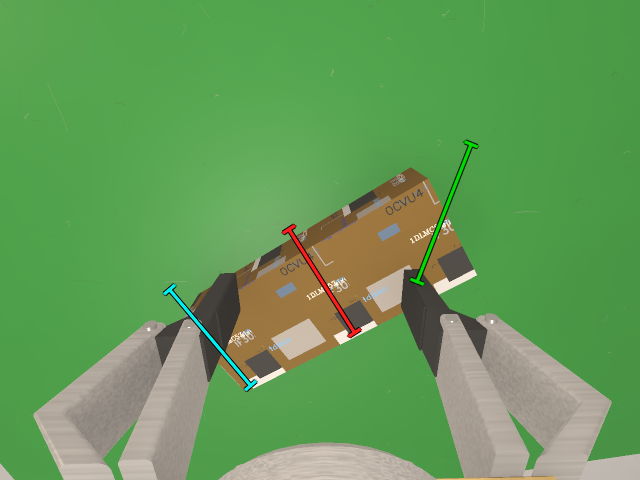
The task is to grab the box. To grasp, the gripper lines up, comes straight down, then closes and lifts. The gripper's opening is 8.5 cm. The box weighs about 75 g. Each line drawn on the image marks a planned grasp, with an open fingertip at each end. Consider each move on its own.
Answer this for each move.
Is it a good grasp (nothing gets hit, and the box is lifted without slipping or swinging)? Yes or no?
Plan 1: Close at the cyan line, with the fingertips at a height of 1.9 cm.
Yes
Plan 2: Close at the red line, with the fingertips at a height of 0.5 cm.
Yes
